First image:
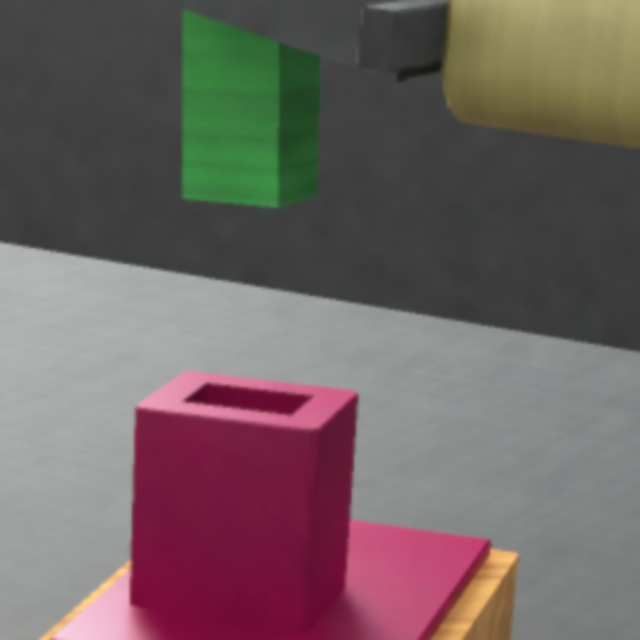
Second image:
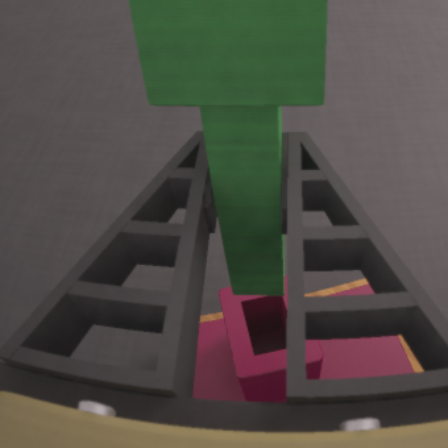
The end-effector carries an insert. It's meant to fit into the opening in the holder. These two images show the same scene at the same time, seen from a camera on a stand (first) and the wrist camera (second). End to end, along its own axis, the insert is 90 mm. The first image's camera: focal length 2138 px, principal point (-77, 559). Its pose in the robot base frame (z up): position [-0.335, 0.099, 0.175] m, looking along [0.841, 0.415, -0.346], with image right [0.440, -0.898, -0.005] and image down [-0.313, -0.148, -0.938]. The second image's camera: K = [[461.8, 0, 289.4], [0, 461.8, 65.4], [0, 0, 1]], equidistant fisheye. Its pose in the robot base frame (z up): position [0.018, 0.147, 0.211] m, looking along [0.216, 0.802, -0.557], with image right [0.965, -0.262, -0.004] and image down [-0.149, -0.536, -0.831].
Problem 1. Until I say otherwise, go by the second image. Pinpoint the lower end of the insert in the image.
(260, 264)

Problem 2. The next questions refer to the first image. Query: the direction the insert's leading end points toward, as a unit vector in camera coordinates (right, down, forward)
[0.04, 0.95, 0.32]

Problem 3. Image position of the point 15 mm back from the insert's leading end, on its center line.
(250, 110)

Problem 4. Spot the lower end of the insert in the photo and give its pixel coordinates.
(250, 197)

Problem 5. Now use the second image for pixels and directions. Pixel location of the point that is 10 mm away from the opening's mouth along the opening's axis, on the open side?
(267, 310)

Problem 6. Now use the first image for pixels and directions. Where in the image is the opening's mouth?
(247, 398)

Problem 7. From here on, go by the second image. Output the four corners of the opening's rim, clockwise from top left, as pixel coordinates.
(240, 301), (281, 292), (298, 345), (254, 355)

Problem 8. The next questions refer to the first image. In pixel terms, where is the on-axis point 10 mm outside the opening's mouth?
(250, 345)

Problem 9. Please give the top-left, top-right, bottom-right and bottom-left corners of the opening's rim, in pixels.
(180, 401), (206, 382), (314, 395), (291, 415)

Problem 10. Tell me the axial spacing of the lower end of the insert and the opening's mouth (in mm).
36.7

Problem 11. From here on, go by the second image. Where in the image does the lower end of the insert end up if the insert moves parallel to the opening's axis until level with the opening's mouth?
(266, 320)

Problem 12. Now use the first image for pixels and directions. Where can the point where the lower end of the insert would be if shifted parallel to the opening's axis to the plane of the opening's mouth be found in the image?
(240, 398)

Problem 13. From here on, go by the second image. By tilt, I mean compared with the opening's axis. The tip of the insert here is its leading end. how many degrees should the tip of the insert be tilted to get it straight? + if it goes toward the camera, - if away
-3°

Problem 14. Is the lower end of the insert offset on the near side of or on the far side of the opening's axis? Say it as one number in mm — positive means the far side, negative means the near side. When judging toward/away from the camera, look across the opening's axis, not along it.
1.2

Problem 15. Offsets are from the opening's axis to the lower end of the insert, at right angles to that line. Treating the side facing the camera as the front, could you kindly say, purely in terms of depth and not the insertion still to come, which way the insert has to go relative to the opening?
Toward the front

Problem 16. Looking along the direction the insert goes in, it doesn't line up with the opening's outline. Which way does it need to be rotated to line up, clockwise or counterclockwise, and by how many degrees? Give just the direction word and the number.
counterclockwise 15

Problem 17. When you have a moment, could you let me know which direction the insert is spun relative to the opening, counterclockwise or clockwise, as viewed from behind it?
Clockwise

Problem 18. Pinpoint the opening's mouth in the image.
(268, 323)

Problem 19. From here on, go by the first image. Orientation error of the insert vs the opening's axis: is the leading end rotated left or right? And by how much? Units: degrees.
2 degrees right

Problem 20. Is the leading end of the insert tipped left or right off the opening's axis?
right
